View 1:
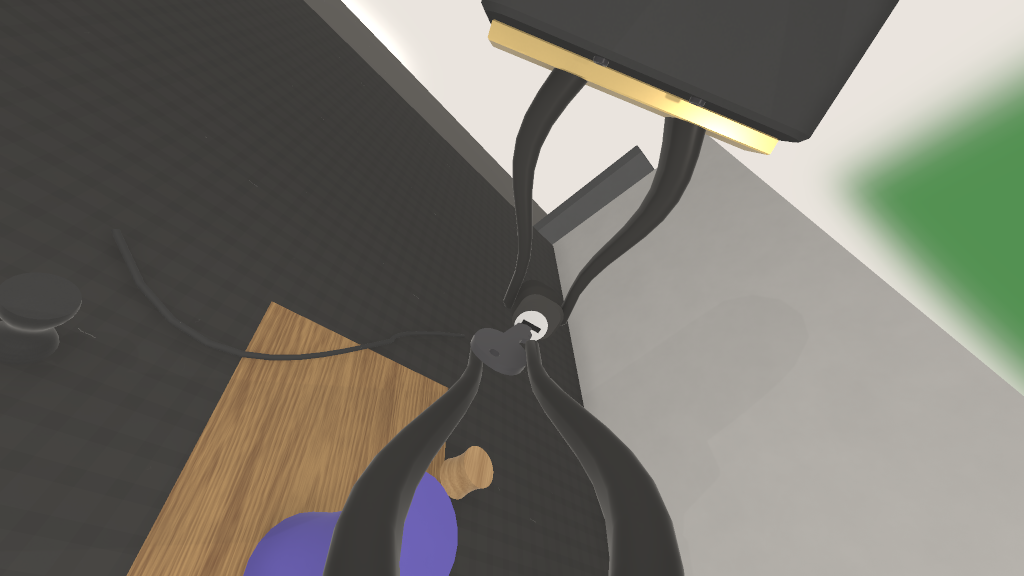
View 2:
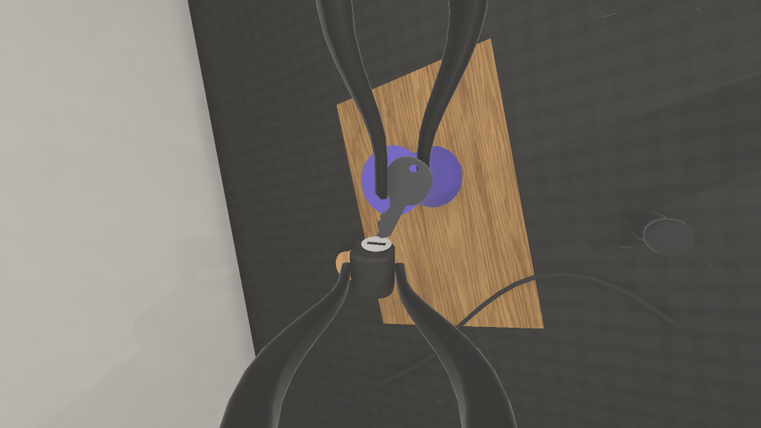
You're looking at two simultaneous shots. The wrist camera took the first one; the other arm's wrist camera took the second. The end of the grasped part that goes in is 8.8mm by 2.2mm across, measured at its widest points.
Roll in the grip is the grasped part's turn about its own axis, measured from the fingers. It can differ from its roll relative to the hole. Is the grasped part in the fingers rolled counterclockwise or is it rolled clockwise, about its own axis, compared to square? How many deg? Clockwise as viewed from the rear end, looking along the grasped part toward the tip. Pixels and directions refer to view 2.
Clockwise, 31°

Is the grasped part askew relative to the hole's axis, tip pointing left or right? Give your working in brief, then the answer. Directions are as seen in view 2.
Tip at (379, 236)
30 mm back along its center line: (407, 181)
If it were straight, that would be at (378, 176)
The difference has a component of 28.3 px right
At about 2.26 px/mm, that's 28.3 / 2.26 = 12.5 mm
Its rear end leans asin(12.5 / 30) = 25° that way, so its tip points left
Final answer: Left

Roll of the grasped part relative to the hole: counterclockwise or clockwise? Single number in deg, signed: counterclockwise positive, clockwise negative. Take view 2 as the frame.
3

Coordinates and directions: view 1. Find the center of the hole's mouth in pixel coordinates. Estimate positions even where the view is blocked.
(531, 326)

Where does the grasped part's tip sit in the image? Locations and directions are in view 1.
(528, 328)

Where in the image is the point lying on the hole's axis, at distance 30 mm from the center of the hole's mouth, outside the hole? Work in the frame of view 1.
(536, 360)

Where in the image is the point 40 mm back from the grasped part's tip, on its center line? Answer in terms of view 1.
(488, 359)

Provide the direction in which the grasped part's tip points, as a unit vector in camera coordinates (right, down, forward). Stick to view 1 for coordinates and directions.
[0.38, -0.17, 0.91]

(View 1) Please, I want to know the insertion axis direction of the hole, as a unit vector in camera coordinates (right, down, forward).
[-0.01, -0.34, 0.94]

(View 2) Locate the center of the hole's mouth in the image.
(376, 243)

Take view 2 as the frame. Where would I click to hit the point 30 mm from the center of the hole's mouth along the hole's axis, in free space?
(375, 184)

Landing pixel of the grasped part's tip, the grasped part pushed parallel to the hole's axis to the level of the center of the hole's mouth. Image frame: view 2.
(379, 243)

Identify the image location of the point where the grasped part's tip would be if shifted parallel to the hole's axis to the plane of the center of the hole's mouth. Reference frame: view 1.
(527, 324)

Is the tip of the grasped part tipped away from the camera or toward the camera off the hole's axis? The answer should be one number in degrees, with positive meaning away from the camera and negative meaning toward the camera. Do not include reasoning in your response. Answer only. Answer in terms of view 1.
12
